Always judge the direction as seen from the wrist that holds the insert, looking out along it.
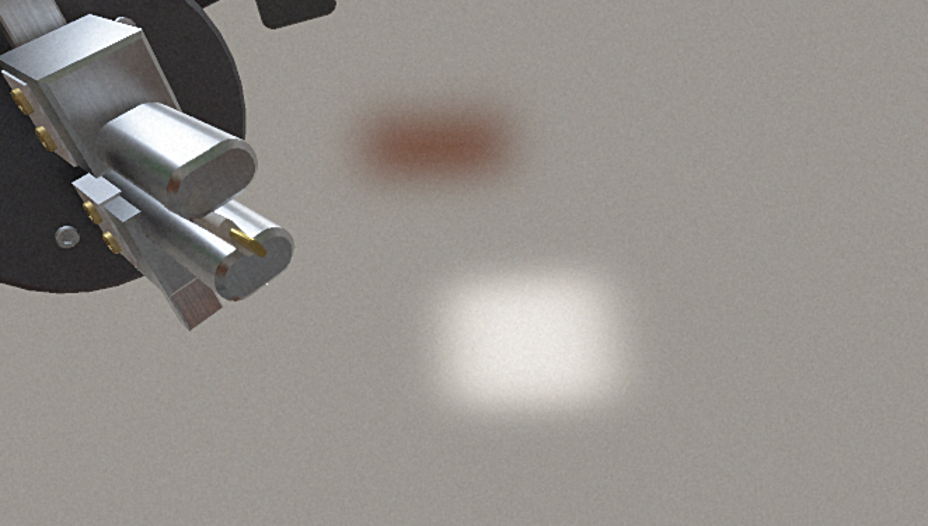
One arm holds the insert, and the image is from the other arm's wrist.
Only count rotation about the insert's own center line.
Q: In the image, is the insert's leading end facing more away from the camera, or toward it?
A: toward
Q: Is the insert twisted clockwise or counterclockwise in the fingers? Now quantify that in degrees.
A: 17° clockwise
